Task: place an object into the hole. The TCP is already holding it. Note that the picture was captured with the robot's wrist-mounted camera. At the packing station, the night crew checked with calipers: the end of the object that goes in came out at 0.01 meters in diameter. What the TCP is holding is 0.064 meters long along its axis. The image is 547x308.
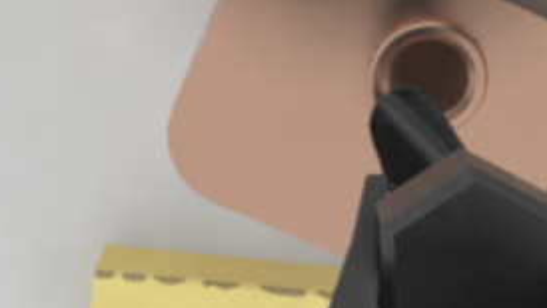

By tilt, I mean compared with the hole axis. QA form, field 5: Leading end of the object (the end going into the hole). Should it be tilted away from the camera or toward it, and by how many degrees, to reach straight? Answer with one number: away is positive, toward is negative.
-11.1°

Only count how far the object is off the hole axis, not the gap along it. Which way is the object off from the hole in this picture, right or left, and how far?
Left, 3 mm

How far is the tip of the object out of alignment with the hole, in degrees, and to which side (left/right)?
5.0 degrees, left

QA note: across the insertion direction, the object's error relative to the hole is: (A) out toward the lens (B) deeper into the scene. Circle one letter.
B
